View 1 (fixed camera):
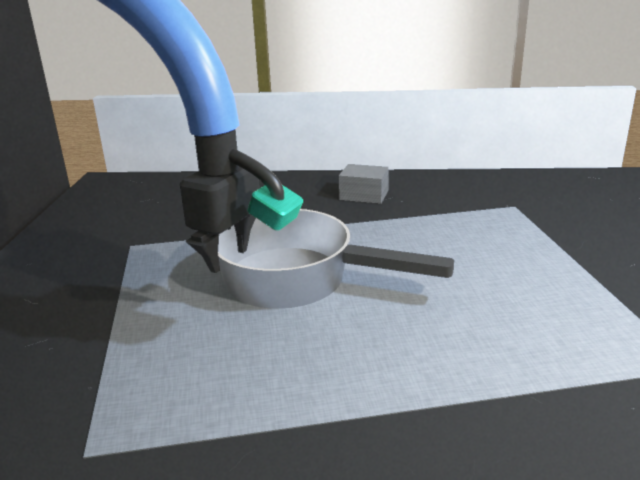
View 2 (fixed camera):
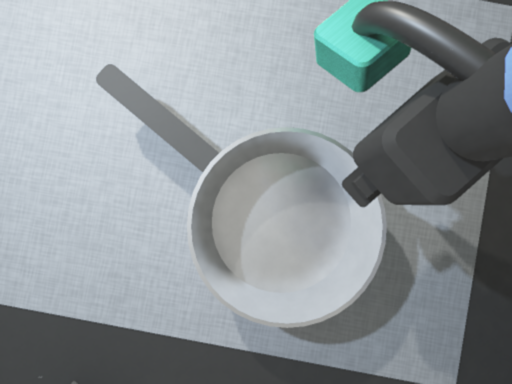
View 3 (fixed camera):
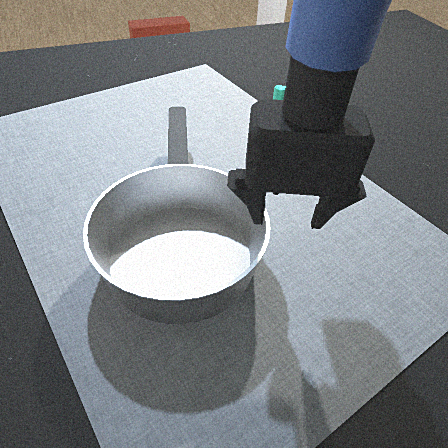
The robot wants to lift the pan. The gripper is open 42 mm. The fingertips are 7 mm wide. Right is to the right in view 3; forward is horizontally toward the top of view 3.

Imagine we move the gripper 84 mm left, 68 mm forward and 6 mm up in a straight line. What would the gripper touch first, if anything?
Nothing
